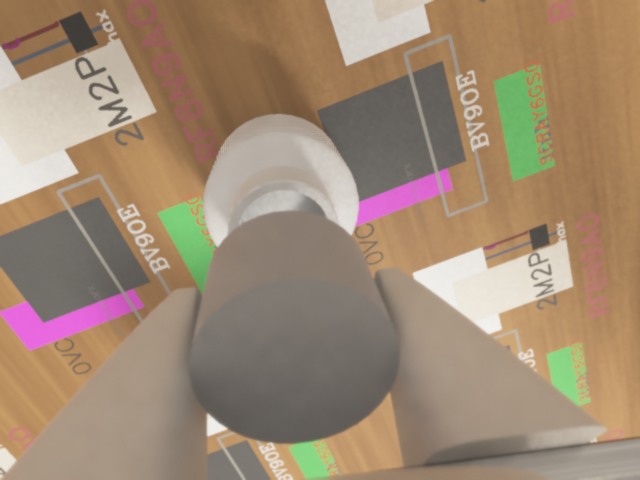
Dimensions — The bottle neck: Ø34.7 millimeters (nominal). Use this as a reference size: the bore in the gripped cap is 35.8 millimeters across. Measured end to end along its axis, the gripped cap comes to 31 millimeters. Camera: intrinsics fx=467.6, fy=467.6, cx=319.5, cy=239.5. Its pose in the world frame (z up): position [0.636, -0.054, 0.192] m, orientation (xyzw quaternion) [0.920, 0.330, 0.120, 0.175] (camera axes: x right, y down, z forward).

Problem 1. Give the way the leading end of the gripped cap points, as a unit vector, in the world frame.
[-0.03, 0.03, -1.00]
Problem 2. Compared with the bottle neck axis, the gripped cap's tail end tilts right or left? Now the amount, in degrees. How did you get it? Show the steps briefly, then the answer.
Leading end at (288, 284)
30 mm back along its center line: (296, 364)
If it were straight, that would be at (295, 359)
The difference has a component of 0.1 px right
At about 5.14 px/mm, that's 0.1 / 5.14 = 0.0 mm
Its tail end leans asin(0.0 / 30) = 0° that way
So: 0°
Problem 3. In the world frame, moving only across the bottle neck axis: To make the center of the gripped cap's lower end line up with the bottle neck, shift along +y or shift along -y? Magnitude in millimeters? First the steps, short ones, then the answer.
Move right ≈ 0.1 mm, along [0.72, 0.69, 0.00]
Move to the far side ≈ -1.3 mm, along [0.69, -0.72, 0.00]
y: 0.1 × 0.69 + -1.3 × -0.72 = 1.0 mm
So: +y, 1.0 mm
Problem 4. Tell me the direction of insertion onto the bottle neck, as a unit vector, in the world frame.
[0.00, 0.00, -1.00]
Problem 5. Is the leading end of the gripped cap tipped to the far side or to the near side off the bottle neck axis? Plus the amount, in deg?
Near side, 2°
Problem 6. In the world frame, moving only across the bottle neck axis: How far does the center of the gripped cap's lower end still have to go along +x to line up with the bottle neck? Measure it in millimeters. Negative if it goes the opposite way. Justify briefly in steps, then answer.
Move right ≈ 0.1 mm, along [0.72, 0.69, 0.00]
Move to the far side ≈ -1.3 mm, along [0.69, -0.72, 0.00]
x: 0.1 × 0.72 + -1.3 × 0.69 = -0.8 mm
So: -0.8
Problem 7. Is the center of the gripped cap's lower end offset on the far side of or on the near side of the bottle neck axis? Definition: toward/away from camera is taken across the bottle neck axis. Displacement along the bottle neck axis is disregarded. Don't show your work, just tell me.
Far side
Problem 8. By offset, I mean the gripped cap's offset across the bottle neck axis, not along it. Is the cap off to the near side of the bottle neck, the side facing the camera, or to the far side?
far
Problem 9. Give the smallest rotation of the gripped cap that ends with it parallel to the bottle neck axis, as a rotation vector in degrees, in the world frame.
[-2, -2, 0]
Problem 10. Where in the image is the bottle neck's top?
(284, 234)
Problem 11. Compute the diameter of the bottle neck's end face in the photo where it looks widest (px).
108 px
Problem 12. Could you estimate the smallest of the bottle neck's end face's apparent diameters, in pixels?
99 px
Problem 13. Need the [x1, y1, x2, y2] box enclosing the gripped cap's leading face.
[207, 210, 367, 348]
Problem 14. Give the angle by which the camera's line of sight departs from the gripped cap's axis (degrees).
32°
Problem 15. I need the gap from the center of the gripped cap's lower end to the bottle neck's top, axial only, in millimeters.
29.4 mm
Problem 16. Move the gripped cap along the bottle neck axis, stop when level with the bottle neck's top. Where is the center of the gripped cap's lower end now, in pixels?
(284, 238)
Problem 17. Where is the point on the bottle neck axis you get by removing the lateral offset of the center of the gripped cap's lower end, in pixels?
(288, 279)
